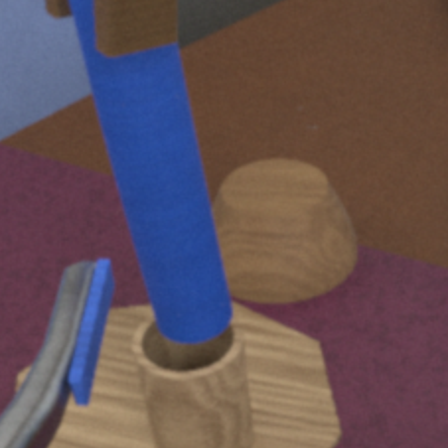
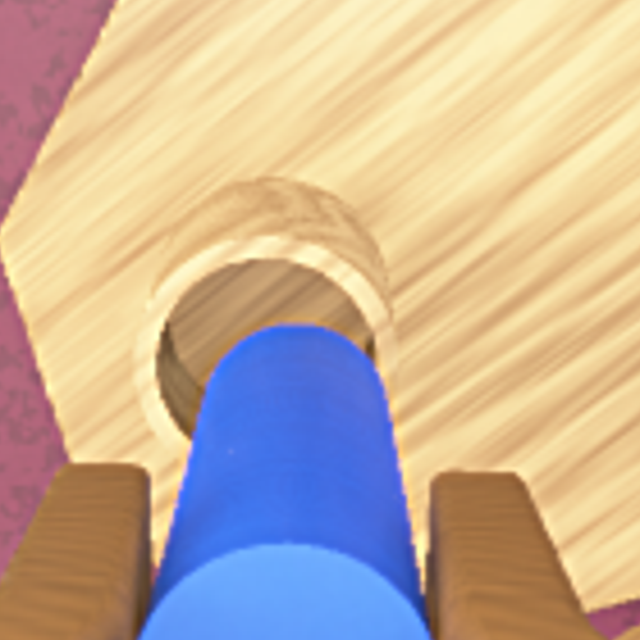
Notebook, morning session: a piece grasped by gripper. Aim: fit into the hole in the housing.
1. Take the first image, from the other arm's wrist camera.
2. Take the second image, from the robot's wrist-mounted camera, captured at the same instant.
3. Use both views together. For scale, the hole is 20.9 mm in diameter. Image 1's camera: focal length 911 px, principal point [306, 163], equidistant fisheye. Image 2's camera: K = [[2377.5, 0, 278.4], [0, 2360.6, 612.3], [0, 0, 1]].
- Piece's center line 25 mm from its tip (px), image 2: [293, 467]
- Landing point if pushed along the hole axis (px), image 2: [296, 408]
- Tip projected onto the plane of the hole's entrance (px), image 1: [196, 325]
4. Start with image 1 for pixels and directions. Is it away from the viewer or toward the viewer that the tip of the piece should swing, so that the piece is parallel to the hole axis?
Toward
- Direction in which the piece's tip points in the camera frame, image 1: [0.11, 0.82, 0.56]
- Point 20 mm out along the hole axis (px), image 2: [262, 422]
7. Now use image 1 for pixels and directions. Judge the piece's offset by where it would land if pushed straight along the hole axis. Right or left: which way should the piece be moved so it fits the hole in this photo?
left
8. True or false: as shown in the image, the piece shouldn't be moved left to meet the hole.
False
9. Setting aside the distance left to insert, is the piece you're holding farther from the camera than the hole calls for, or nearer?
Farther
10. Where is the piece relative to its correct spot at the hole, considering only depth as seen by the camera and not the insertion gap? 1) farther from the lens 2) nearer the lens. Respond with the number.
1
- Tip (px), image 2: [295, 415]
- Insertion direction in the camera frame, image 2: [0.01, -0.34, 0.94]
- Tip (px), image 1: [194, 315]
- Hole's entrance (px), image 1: [187, 339]
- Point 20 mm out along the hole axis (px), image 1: [176, 268]
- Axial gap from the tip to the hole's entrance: 2.8 mm
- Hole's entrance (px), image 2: [266, 367]
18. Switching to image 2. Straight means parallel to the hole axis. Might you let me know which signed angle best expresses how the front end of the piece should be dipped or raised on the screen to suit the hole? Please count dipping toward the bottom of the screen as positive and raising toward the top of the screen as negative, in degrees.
-5°
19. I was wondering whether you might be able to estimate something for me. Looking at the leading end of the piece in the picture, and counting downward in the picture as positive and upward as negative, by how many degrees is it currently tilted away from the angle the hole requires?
+5°
